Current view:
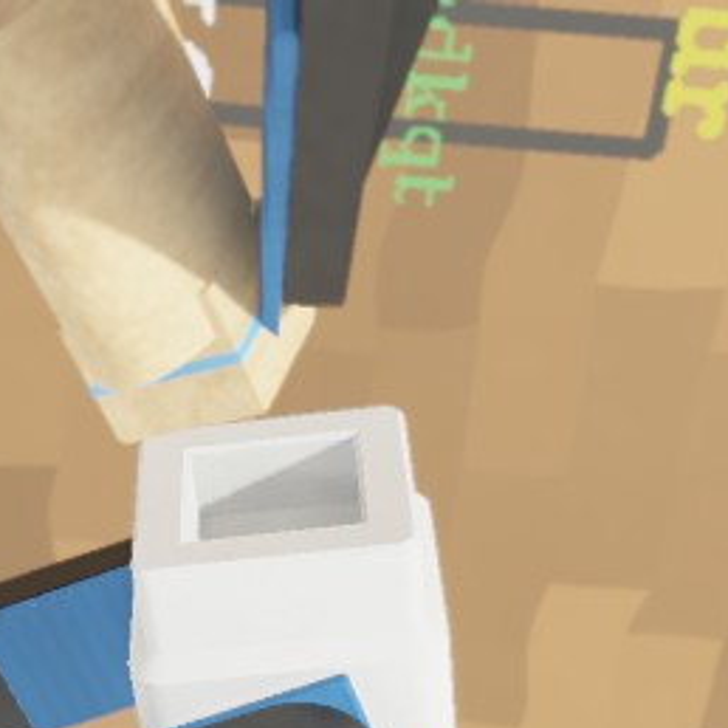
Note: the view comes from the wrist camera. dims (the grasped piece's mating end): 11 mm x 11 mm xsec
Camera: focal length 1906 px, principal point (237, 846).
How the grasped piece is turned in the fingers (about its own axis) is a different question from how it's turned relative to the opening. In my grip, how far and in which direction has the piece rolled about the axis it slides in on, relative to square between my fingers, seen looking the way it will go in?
20° clockwise

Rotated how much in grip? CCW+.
-20°

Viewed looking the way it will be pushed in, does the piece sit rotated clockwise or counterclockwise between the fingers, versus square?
clockwise

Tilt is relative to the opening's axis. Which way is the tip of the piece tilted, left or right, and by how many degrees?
Right, 17 degrees

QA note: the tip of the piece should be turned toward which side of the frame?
Left

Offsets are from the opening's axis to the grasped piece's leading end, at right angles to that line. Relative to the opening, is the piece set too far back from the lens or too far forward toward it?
Too far forward toward the lens, 8 mm.

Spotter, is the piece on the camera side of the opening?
Yes

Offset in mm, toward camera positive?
8 mm

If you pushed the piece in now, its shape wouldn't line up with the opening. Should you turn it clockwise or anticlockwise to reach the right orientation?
Turn it anticlockwise.

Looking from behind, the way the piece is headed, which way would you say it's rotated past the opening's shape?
Clockwise.

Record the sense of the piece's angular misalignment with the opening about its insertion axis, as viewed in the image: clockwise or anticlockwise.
clockwise

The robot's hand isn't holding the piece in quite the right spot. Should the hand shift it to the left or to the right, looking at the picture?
It should shift it to the right.
